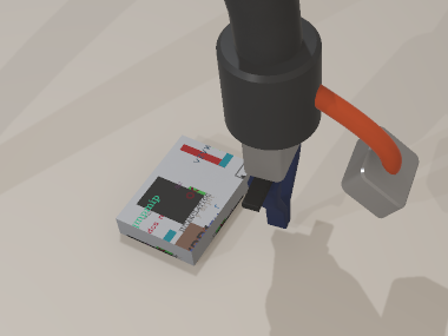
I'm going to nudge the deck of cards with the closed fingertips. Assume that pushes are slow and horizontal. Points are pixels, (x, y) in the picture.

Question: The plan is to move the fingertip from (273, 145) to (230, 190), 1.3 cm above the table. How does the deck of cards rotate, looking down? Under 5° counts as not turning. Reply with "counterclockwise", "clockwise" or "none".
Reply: clockwise
